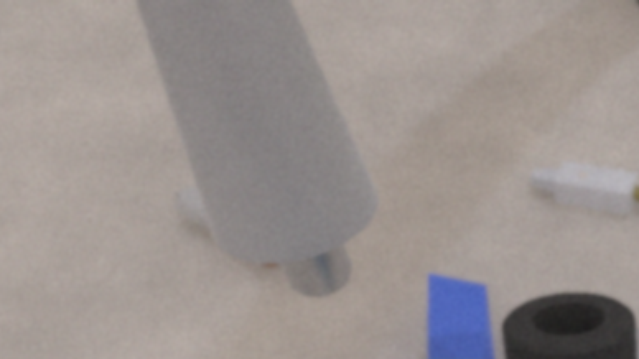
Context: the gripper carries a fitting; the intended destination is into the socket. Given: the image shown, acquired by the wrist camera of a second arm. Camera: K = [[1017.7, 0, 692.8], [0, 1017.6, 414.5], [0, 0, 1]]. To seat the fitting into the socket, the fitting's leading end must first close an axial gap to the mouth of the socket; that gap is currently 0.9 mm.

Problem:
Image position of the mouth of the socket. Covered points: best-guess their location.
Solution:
(568, 318)

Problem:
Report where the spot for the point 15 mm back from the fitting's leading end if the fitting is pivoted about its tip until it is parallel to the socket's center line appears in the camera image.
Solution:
(289, 125)

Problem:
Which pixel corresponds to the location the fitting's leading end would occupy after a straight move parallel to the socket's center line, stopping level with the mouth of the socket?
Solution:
(324, 287)

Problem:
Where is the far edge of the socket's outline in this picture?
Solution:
(562, 303)

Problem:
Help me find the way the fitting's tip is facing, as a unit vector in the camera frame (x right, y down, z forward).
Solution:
[0.04, 0.68, 0.74]

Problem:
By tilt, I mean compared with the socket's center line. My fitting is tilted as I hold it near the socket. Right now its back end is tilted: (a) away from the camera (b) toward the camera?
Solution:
b

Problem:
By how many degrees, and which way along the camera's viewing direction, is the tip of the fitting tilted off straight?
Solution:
15° away from the camera

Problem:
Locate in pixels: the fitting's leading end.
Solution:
(322, 279)

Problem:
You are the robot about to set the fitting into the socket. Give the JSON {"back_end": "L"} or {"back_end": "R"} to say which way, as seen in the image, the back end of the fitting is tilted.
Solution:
{"back_end": "L"}

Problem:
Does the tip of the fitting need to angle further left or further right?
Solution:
Further left

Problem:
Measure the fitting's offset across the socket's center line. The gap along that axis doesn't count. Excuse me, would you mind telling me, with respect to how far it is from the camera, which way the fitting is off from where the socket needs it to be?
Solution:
Too far from the camera

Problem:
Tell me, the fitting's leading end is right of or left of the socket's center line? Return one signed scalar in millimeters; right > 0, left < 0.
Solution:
-21.9

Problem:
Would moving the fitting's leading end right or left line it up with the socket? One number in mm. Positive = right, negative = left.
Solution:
21.9

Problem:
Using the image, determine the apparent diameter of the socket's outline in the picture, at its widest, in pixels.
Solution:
74

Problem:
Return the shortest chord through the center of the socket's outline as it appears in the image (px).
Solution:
32
